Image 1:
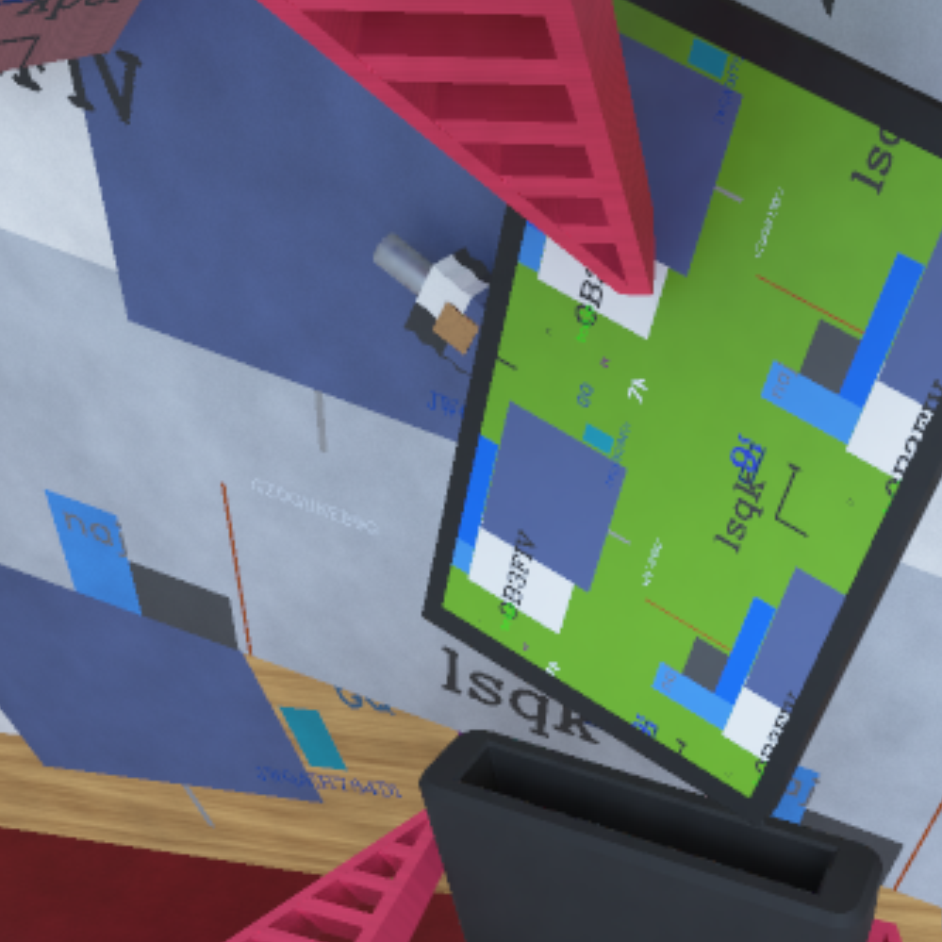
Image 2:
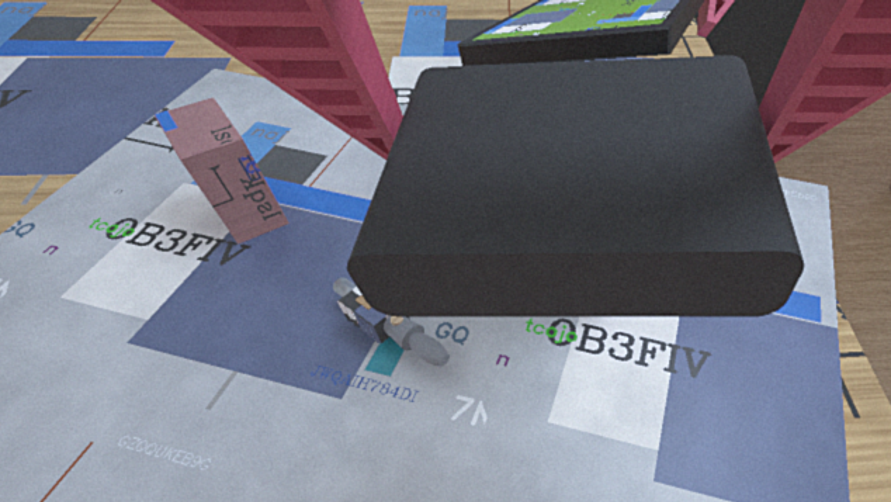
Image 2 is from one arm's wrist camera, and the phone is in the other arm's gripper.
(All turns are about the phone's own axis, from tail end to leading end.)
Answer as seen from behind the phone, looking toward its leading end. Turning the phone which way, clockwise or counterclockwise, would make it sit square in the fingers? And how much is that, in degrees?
Counterclockwise, 22°
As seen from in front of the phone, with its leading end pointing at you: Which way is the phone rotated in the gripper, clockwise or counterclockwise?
Counterclockwise
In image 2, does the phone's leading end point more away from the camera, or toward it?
Toward
